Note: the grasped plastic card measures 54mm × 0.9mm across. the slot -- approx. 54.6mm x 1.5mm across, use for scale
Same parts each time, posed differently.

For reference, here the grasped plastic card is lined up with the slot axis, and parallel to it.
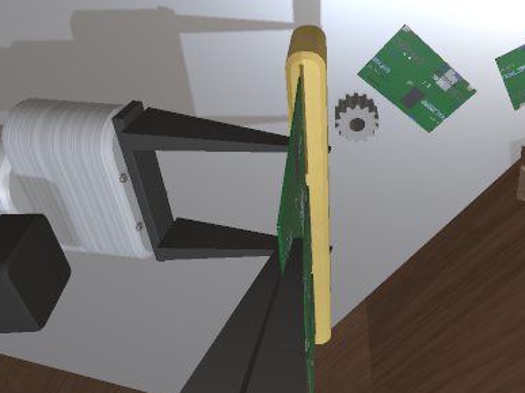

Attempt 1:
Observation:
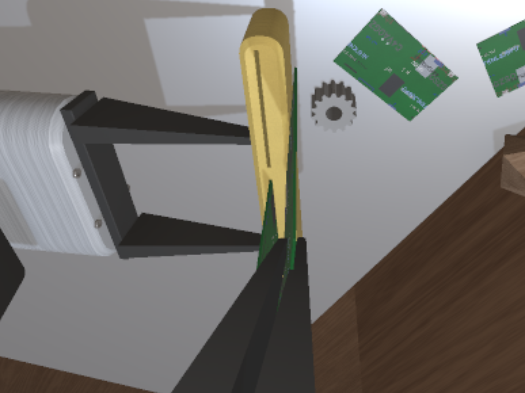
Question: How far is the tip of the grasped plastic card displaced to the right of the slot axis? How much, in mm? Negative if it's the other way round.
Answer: 12
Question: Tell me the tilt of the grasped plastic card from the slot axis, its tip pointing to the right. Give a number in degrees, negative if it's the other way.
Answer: -3
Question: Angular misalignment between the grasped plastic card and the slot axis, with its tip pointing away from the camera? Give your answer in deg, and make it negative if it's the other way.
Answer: -3
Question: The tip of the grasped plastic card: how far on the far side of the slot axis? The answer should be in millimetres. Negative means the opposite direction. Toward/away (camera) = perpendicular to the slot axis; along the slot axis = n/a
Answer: 2
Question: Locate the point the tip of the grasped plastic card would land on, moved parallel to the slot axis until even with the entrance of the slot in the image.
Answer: (291, 123)
